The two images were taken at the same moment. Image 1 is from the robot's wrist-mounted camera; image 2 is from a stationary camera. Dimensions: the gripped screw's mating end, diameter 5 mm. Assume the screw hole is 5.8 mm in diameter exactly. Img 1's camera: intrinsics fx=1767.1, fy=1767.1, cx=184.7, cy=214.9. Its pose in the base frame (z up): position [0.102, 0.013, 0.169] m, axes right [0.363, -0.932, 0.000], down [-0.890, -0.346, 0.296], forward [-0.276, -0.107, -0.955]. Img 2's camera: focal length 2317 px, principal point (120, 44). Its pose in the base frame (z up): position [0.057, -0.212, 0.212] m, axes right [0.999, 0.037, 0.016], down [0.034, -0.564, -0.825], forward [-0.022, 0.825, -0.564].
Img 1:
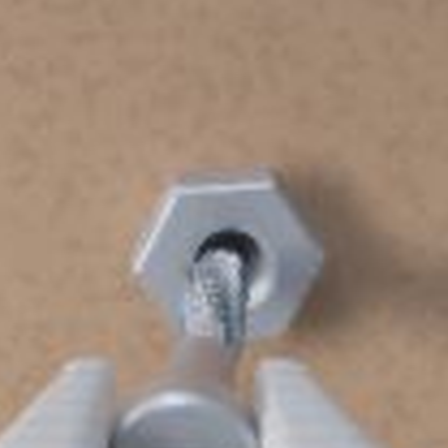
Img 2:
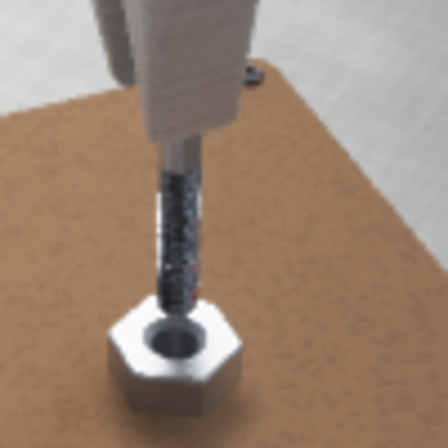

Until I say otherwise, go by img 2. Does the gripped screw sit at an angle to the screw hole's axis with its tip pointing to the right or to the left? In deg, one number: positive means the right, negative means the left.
1
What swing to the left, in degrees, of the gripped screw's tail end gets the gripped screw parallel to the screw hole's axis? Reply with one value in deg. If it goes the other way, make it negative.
-1
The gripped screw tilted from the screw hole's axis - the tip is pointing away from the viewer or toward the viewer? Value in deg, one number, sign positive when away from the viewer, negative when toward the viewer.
-5
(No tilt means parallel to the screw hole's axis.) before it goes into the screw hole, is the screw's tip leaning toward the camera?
yes
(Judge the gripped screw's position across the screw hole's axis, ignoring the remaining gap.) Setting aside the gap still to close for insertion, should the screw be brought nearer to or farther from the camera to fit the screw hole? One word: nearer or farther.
nearer
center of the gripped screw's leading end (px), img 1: (221, 278)
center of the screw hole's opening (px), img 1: (229, 266)
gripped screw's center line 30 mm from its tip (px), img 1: (191, 424)
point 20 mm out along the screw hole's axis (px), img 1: (236, 357)
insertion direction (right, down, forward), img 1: [0.00, -0.30, 0.96]
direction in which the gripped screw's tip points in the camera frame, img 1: [0.08, -0.28, 0.96]
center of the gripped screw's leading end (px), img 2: (177, 305)
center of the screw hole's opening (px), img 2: (175, 337)
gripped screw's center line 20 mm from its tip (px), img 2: (180, 159)
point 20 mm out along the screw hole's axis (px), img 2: (180, 202)
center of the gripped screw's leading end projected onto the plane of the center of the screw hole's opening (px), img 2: (175, 332)
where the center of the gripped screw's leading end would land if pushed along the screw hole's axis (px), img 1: (220, 262)
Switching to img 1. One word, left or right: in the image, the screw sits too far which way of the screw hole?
left
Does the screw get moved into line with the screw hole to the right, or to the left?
right
